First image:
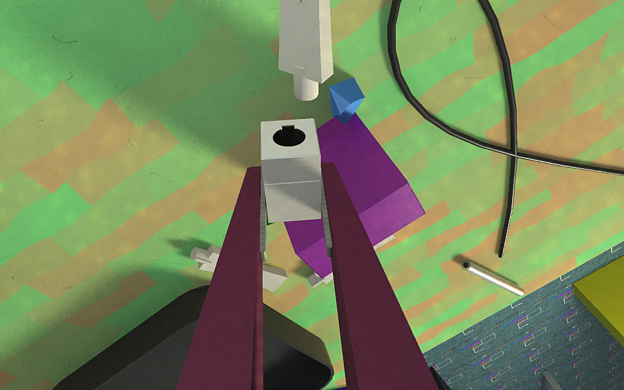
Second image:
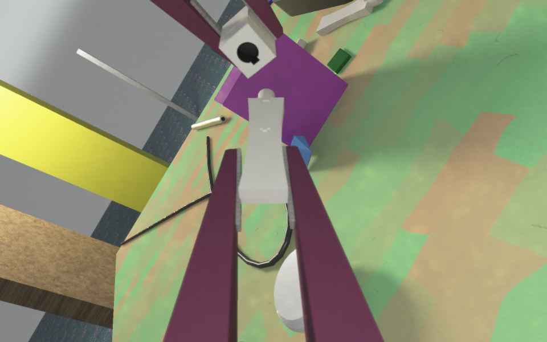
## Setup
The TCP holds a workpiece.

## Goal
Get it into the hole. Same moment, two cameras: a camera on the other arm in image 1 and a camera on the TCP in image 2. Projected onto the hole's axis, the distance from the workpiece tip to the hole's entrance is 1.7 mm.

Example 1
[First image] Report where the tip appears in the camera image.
(306, 94)

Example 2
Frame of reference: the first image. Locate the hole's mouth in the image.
(289, 136)

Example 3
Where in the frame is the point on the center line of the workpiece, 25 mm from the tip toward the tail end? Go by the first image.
(304, 13)

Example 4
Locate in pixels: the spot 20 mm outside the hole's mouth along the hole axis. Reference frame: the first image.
(284, 69)

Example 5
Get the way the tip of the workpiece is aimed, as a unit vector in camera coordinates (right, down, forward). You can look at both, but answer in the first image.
[0.01, 0.71, 0.71]

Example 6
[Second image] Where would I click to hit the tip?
(266, 95)

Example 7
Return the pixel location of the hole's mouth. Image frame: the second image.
(247, 52)

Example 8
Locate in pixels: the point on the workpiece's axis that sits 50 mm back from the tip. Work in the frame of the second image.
(264, 165)

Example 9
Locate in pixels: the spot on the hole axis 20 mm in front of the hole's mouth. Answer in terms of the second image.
(246, 75)

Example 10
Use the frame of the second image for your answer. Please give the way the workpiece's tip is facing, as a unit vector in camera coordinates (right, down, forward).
[0.00, -0.63, 0.78]

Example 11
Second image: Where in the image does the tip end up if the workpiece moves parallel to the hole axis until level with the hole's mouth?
(266, 93)

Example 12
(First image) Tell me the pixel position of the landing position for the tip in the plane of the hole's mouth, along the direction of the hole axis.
(306, 99)

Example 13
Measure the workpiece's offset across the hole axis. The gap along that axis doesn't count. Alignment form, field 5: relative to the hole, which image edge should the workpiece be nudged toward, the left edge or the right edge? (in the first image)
Left edge

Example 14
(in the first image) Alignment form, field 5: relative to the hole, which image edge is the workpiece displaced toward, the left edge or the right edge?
Right edge

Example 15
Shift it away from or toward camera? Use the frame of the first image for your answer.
Toward

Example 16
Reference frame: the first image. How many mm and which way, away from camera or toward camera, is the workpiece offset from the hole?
20.0 mm away from the camera.

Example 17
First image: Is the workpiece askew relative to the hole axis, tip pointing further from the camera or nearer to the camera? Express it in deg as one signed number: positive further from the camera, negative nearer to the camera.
3

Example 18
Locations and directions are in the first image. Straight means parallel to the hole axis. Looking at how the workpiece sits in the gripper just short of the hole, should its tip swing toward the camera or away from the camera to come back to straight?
Its tip should swing 3° toward the camera.

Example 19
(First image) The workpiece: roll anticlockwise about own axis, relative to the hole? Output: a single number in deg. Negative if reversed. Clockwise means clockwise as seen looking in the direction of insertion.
-38

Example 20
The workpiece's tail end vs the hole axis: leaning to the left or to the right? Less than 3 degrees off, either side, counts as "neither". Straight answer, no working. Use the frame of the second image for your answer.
neither

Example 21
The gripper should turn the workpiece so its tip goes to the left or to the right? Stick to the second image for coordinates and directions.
So the tip goes to the left.
